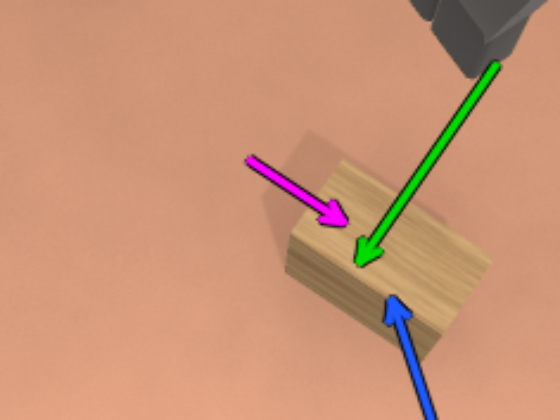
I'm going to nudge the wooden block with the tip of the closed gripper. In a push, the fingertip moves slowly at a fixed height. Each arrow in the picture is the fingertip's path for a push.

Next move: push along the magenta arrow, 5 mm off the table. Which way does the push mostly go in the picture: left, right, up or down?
right

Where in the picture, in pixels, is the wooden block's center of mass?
[383, 265]

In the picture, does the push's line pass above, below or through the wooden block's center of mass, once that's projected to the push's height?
Above it

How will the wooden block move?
It slides, and turns clockwise by about 20° (seen from above).
